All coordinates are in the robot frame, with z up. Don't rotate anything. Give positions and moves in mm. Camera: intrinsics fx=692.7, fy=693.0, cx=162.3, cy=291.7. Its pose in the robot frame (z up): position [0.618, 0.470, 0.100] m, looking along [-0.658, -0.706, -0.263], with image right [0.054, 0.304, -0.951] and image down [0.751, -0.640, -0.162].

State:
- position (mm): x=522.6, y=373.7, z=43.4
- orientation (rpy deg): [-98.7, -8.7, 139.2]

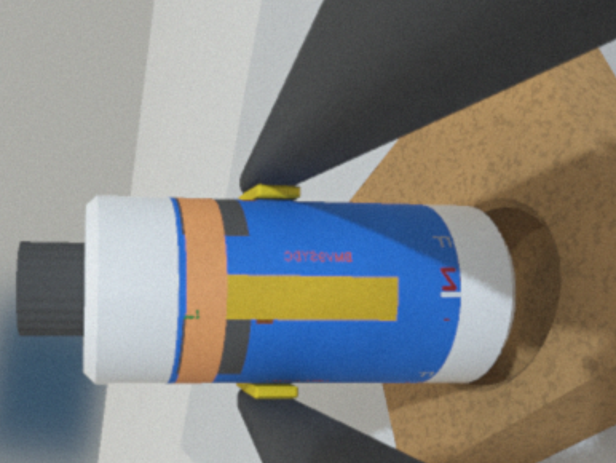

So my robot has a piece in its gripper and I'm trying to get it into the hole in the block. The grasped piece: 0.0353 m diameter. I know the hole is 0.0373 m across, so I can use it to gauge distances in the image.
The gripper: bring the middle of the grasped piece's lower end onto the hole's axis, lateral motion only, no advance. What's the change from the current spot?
x=-2.4, y=-1.6, z=0.0

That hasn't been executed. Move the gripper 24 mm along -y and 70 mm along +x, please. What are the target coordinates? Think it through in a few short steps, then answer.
Now at x=522.6, y=373.7, z=43.4
Move by x=70.0, y=-24.0, z=0.0
x: 522.6 + 70.0 = 592.6
y: 373.7 - 24.0 = 349.7
z: 43.4 + 0.0 = 43.4
So: x=592.6, y=349.7, z=43.4

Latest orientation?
[-98.7, -8.7, 139.2]
